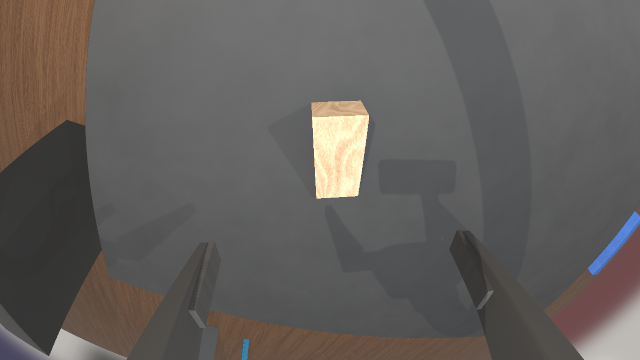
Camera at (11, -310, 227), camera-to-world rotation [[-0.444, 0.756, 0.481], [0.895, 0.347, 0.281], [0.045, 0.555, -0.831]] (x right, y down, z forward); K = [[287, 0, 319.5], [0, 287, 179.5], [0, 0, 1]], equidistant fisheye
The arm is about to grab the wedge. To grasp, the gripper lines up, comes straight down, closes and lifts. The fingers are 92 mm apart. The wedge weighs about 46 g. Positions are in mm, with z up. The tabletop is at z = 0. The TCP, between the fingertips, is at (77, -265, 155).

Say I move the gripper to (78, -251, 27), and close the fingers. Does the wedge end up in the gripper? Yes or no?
Yes

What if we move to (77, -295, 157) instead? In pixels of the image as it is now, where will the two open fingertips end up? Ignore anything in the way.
(144, 227) and (397, 223)

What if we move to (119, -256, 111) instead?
(233, 242) and (388, 237)

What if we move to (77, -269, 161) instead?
(204, 259) and (451, 248)

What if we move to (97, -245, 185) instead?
(246, 352) and (474, 330)
